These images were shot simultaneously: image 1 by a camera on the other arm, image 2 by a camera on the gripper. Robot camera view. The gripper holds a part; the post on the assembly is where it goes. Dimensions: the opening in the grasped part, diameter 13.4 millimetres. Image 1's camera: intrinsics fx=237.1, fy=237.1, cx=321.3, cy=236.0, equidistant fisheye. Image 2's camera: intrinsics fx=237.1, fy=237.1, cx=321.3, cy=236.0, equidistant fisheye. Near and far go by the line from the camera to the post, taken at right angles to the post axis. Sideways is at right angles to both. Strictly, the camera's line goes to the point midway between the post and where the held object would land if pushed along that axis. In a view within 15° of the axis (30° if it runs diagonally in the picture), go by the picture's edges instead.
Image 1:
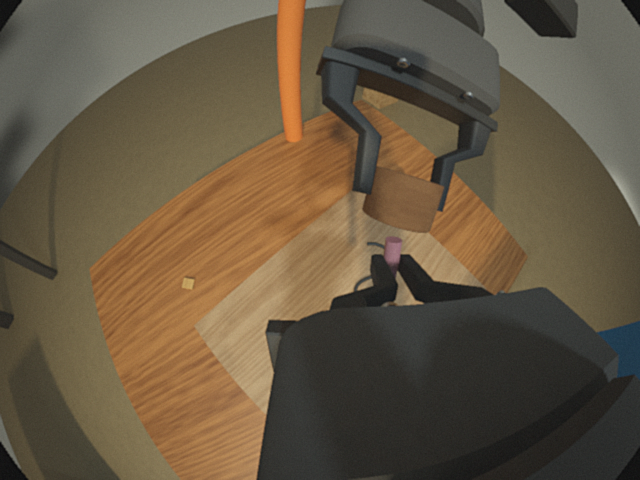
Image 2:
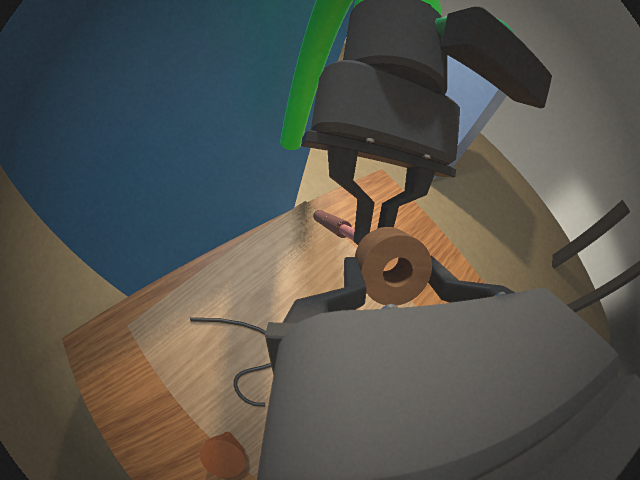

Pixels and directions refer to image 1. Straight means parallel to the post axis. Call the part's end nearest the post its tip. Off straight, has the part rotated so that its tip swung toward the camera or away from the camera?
Toward the camera

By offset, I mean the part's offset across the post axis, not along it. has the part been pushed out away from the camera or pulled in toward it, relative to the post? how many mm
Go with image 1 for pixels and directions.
pushed out away from the camera, 2.5 mm

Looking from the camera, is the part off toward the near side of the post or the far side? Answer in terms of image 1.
Far side

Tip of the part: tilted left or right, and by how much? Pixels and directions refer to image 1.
Left by 10.3°

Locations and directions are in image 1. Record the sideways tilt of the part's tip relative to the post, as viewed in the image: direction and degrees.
Left, 10.3°

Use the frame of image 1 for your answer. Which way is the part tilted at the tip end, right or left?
Left
